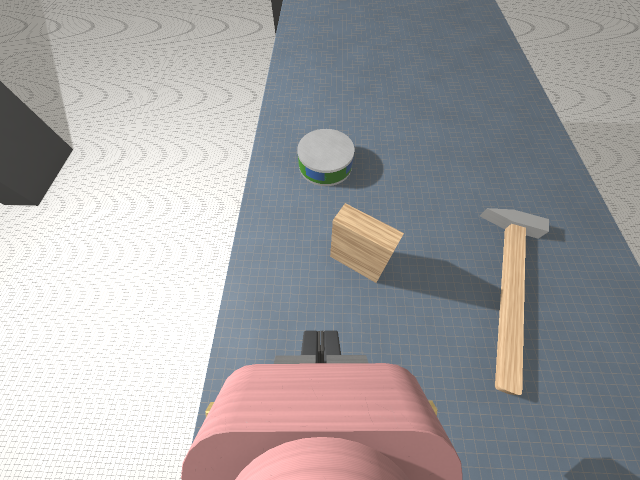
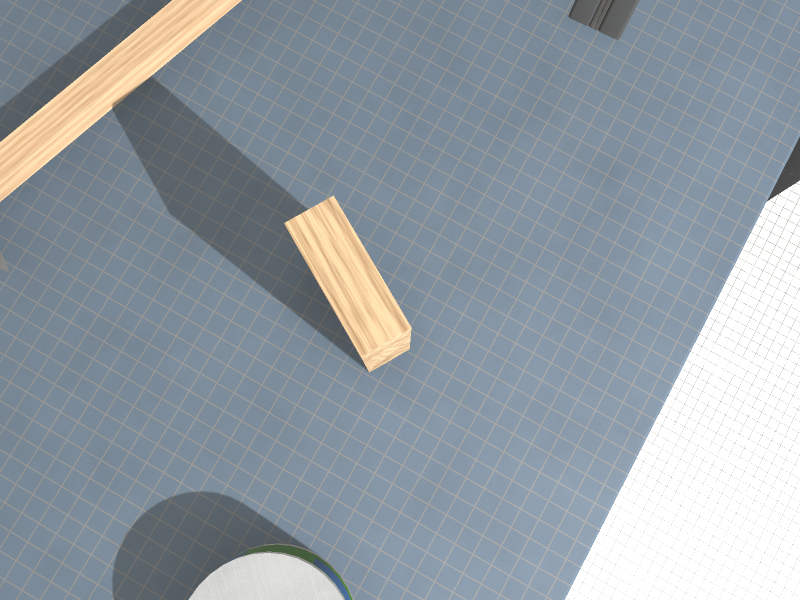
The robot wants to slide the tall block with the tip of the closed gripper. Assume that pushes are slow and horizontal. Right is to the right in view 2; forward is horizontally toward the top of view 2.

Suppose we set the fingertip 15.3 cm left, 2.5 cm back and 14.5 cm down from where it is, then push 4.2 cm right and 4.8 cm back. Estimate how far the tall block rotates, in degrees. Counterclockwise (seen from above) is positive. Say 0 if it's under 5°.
0
